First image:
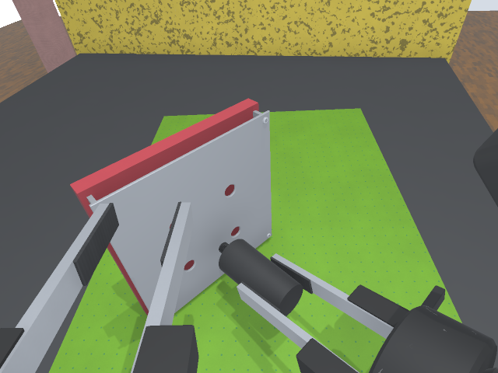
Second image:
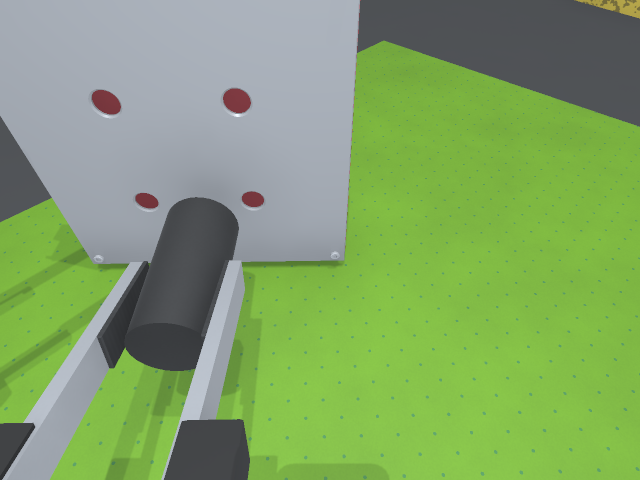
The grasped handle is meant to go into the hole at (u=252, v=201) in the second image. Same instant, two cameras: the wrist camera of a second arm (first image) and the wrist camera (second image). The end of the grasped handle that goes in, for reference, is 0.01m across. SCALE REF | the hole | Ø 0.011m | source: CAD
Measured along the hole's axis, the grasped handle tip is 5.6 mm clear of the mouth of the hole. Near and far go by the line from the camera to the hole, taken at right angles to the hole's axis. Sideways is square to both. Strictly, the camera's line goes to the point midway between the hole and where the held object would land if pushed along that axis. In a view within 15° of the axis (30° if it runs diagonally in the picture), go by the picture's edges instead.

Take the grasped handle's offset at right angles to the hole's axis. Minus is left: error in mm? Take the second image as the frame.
-19.8 mm
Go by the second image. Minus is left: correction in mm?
19.8 mm
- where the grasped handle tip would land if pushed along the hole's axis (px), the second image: (210, 198)
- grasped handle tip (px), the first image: (222, 246)
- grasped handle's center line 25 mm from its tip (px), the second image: (198, 242)
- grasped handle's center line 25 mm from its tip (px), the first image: (242, 262)
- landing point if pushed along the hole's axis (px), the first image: (218, 243)
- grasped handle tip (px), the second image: (208, 206)
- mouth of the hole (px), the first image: (236, 231)
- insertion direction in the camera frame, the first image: [-0.68, -0.46, 0.57]
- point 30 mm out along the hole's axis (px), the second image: (246, 246)
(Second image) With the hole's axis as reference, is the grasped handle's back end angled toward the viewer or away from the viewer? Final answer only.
toward
